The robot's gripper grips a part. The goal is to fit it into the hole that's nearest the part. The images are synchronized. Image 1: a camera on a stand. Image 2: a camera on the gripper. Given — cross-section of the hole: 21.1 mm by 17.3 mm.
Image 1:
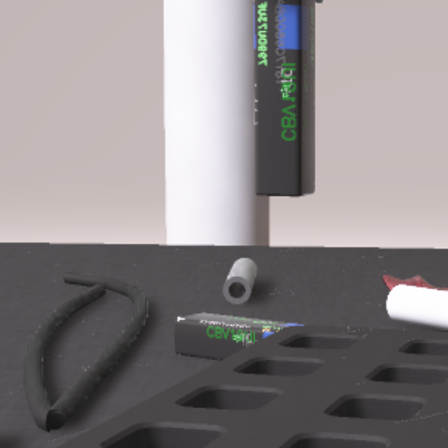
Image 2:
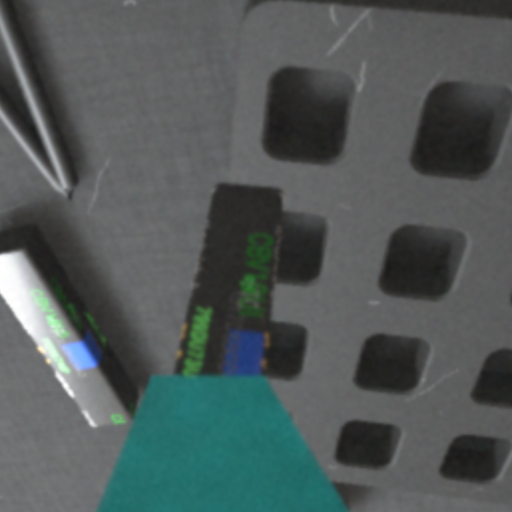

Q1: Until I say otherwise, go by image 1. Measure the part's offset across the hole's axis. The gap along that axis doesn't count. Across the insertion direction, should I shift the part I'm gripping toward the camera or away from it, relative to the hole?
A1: I should shift it toward the camera.

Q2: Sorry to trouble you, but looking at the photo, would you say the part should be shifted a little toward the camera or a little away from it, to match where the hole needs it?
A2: toward

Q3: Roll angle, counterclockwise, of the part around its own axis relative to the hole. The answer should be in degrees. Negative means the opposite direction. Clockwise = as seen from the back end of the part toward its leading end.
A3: 1.1
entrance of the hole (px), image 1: (320, 340)
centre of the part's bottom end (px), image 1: (285, 194)
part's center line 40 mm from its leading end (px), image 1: (285, 36)
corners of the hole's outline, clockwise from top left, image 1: (277, 345), (300, 332), (361, 336), (342, 349)
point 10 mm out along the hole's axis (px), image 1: (321, 303)
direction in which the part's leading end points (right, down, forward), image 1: [-0.02, 0.98, 0.20]
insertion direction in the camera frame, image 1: [-0.02, 0.98, 0.20]
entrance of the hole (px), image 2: (308, 117)
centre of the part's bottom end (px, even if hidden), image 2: (246, 221)
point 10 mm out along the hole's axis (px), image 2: (307, 141)
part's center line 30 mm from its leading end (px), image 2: (228, 337)
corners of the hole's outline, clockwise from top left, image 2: (273, 66), (358, 74), (342, 163), (263, 156)
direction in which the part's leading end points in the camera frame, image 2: [0.15, -0.69, 0.71]
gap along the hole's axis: 38.5 mm
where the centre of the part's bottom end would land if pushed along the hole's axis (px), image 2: (263, 114)
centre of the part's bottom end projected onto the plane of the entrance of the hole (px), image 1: (285, 339)
